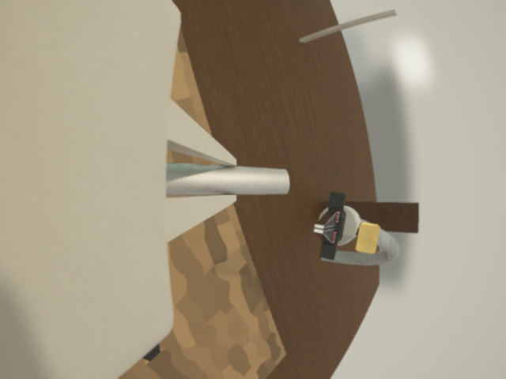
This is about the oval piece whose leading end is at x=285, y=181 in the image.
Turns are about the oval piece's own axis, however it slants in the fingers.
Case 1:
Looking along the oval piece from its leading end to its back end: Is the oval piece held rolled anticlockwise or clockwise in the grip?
Clockwise
